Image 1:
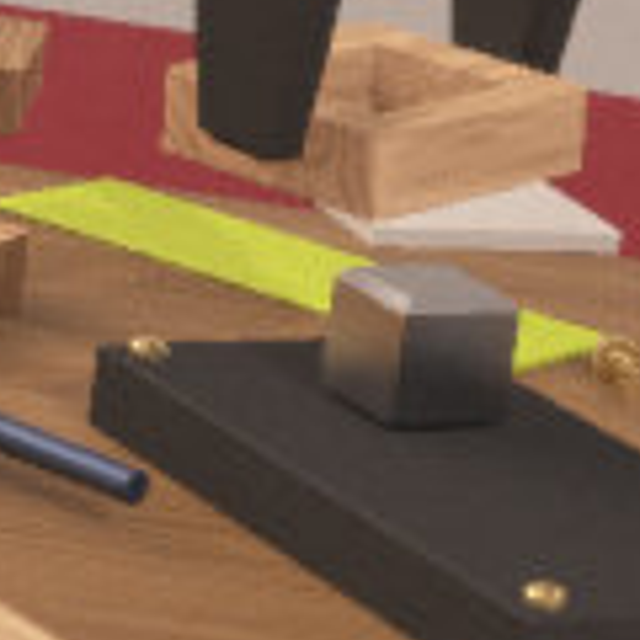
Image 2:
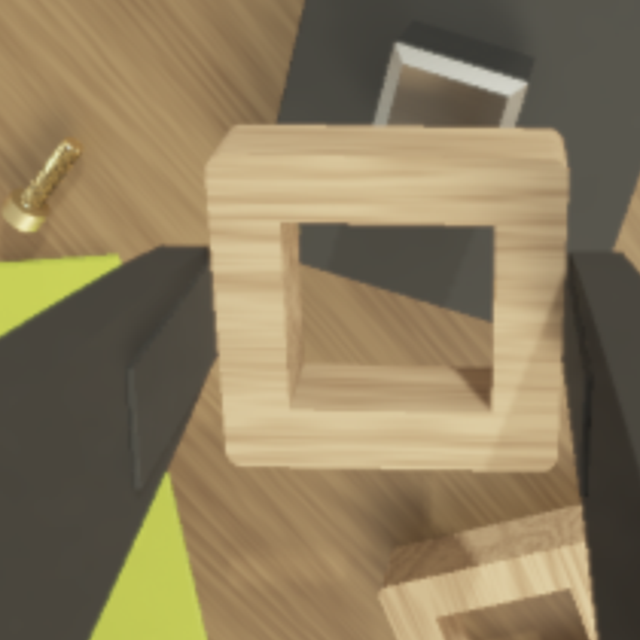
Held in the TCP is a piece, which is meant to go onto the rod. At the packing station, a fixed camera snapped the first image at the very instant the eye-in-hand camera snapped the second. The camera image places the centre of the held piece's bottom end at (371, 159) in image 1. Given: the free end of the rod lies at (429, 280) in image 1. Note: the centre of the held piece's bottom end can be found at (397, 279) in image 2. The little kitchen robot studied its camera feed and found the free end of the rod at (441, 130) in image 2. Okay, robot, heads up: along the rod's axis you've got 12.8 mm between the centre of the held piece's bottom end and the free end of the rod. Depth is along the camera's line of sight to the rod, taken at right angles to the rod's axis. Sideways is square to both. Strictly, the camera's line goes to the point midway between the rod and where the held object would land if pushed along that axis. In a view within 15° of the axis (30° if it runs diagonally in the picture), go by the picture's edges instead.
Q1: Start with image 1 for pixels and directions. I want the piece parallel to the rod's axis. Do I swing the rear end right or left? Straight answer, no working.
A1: Right

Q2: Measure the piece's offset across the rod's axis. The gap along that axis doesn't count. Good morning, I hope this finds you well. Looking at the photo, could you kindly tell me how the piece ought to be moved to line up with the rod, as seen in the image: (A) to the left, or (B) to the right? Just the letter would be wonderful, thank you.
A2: B

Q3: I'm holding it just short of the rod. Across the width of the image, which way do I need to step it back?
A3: To the right.

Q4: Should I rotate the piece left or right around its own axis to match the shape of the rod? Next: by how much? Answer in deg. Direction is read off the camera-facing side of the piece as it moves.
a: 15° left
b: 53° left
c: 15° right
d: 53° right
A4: a

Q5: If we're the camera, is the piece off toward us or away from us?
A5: away from us

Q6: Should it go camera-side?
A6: Yes.

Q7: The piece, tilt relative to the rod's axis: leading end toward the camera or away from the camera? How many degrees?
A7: Away, 3°

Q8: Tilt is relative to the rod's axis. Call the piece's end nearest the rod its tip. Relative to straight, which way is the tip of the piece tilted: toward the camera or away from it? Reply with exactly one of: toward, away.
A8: away
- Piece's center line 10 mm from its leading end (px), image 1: (375, 93)
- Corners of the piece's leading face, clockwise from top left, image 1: (156, 149), (367, 100), (587, 169), (377, 224)
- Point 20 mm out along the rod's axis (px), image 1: (448, 145)
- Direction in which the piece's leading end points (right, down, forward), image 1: [-0.04, 0.95, 0.30]
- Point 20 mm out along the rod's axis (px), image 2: (419, 175)
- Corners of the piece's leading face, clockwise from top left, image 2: (226, 123), (563, 128), (552, 421), (245, 416)
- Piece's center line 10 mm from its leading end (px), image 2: (390, 312)
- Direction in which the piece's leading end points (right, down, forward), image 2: [0.01, -0.35, 0.94]
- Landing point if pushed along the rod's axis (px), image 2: (412, 244)
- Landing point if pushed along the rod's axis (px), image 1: (360, 244)

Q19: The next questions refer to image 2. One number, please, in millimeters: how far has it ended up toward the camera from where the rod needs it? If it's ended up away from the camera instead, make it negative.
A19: -18 mm

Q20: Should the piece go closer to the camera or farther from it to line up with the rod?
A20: Closer
